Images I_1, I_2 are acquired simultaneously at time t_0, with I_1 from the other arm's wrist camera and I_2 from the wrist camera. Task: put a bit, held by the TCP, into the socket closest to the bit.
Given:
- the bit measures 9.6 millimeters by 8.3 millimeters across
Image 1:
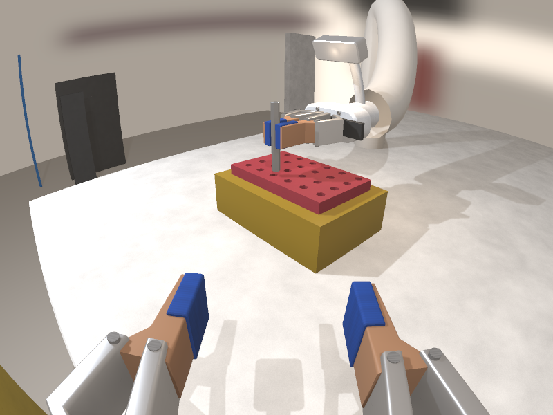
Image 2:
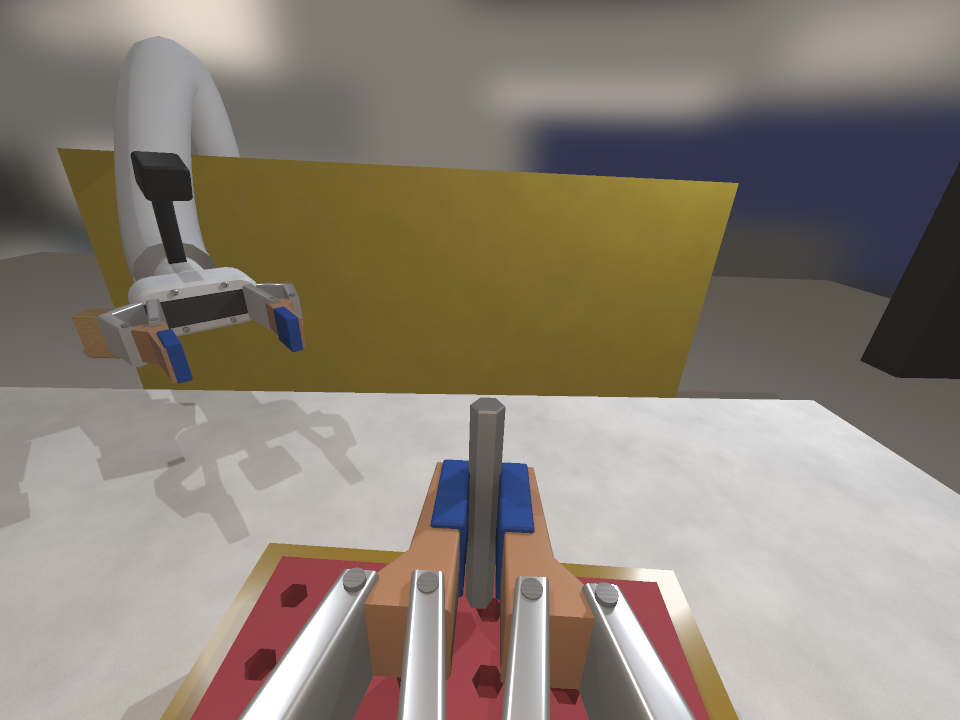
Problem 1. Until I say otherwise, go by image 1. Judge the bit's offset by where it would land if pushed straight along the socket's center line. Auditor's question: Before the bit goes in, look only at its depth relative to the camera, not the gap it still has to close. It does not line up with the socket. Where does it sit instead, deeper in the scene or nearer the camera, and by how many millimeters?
Nearer the camera, 2.8 mm
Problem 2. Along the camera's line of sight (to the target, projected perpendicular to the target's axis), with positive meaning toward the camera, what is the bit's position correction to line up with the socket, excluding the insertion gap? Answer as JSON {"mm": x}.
{"mm": -2.8}
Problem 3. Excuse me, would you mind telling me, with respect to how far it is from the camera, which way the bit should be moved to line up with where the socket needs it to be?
Farther from the camera
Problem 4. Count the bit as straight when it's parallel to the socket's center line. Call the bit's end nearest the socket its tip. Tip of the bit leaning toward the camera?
No
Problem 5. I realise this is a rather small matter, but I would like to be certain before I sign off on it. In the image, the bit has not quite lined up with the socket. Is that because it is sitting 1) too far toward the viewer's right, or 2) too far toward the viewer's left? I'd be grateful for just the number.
1
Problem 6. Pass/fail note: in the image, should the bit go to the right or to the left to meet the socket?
To the left
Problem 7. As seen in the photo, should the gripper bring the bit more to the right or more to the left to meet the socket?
It should bring it more to the left.
